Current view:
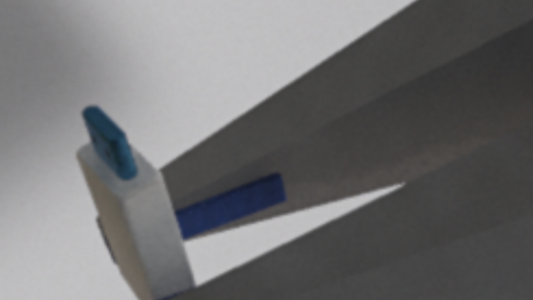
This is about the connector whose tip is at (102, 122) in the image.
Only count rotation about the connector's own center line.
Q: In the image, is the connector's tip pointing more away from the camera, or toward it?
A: toward
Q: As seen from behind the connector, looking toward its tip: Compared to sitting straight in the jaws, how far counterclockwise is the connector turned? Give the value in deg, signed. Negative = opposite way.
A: -11
